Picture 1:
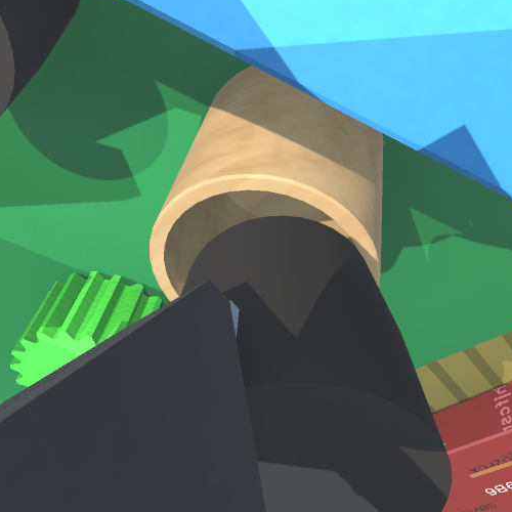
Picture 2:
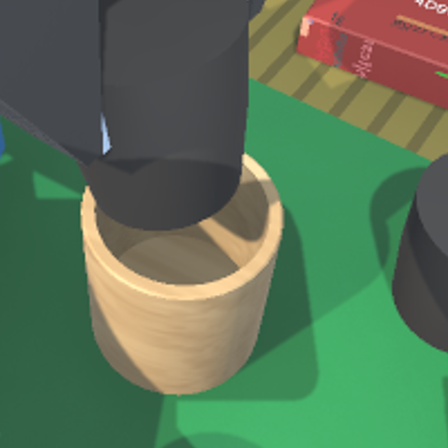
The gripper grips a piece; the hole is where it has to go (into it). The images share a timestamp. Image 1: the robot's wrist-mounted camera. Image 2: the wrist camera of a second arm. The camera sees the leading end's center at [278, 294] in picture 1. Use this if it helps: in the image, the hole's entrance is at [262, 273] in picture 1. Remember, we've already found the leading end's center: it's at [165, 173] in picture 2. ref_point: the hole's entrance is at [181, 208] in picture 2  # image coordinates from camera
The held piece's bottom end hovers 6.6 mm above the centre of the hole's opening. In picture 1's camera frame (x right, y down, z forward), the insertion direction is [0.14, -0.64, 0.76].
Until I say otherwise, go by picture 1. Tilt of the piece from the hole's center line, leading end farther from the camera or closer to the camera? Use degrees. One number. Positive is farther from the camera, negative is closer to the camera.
7

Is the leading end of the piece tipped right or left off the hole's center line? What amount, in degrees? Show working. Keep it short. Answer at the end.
Leading end at [278, 294]
30 mm back along its center line: [288, 470]
If it were straight, that would be at [241, 484]
The difference has a component of 42.2 px right
At about 9.23 px/mm, that's 42.2 / 9.23 = 4.6 mm
Its back end leans asin(4.6 / 30) = 9° that way, so its leading end points left
Answer: Left, 9°

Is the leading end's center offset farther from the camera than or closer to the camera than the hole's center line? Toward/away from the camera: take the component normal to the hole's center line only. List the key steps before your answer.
Picture 1: leading end at [278, 294], hole at [262, 273]
Picture 2: leading end at [165, 173], hole at [181, 208]
Let g be the gap along the axis, d the offset away from picture 1's camera, and s the offset to the right in picture 1
s ≈ 3.1 mm
In picture 1 it looks 2.4 mm out along the axis: 0.69 g + 0.73 d - 0.02 s = 2.4
In picture 2 it looks -3.3 mm across the axis (right is positive): 0.99 d - 0.17 s = -3.3
Solving: g = 6.5 mm, d = -2.8 mm
Answer: Closer
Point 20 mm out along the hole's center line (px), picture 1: [238, 374]
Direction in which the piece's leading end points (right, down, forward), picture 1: [-0.03, -0.56, 0.83]
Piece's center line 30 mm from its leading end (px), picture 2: [141, 34]
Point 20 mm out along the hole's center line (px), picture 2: [186, 137]
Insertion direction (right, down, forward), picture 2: [0.01, 0.66, 0.75]
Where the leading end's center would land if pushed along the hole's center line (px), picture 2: [164, 195]
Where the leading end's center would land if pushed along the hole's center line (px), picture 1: [284, 264]
